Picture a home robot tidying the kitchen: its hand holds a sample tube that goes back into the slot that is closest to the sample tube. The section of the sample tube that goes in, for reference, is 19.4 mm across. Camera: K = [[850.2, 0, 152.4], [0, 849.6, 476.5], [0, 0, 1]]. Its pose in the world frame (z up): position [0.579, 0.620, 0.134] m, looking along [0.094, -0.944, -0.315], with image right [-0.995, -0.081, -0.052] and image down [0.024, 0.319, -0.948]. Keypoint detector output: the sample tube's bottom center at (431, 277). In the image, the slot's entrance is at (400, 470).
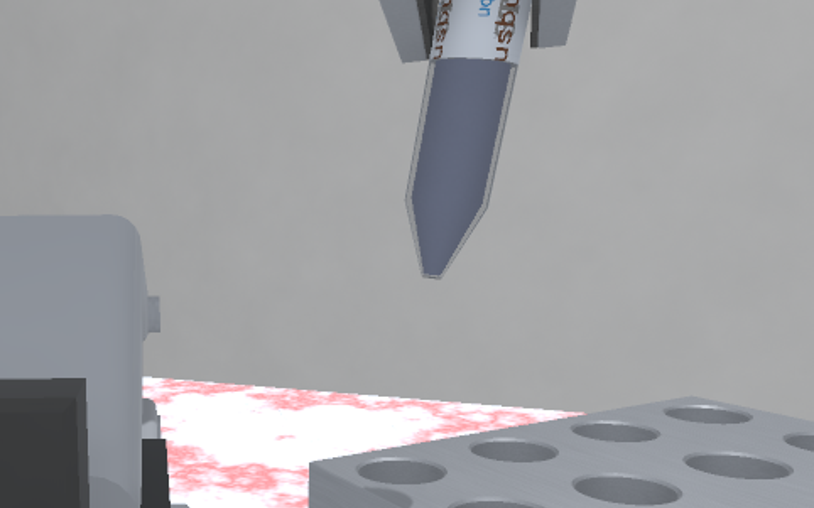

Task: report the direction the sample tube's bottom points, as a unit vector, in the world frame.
[0.14, -0.03, -0.99]

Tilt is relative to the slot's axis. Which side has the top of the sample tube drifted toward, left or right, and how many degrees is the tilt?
Right, 8°

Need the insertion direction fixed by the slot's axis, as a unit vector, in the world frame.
[0.00, 0.00, -1.00]

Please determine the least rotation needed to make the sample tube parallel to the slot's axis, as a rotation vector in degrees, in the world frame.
[2, 8, 0]

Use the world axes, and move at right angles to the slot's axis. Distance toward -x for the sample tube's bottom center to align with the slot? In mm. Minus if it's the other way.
-5

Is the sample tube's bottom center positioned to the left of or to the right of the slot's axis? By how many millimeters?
right, 5 mm

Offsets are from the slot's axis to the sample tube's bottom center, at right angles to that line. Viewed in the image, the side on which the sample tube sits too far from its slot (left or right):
Right

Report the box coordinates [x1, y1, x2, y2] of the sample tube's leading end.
[421, 275, 441, 279]

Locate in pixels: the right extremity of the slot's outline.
(444, 471)

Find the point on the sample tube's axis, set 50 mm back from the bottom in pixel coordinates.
(474, 54)

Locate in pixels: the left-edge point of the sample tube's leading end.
(421, 276)

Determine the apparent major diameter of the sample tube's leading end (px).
20 px

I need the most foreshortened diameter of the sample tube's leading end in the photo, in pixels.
2 px

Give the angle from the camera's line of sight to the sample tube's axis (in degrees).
84°

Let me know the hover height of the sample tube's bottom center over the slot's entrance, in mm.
51 mm

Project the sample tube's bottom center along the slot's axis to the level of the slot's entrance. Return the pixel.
(421, 470)

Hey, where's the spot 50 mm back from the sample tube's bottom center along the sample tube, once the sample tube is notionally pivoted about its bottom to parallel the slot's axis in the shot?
(442, 55)
